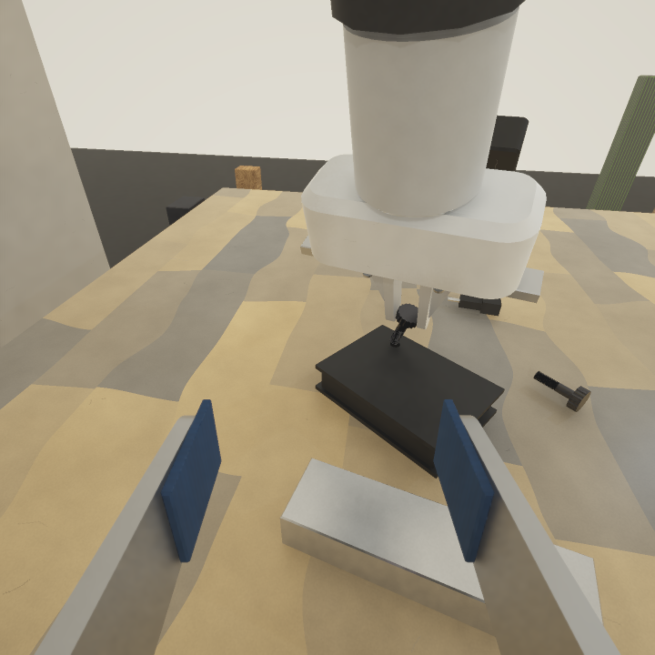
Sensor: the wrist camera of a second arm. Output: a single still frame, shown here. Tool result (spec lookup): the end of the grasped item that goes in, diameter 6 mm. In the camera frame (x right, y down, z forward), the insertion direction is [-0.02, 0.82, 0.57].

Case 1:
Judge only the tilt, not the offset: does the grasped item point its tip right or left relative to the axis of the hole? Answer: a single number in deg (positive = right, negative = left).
-14
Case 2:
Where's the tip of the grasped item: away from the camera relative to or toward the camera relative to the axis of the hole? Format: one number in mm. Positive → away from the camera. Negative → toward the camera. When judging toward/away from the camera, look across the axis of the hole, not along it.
2.2
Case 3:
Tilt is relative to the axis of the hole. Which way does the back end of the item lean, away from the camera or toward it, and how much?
Toward the camera, 16 degrees.
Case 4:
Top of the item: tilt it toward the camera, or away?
Away
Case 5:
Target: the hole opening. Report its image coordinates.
[395, 344]
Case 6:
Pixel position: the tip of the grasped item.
[394, 340]
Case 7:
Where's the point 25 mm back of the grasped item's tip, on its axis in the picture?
[408, 316]
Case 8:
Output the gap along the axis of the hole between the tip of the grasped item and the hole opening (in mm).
1.1 mm
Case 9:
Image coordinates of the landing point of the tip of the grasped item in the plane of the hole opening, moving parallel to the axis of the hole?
[394, 342]
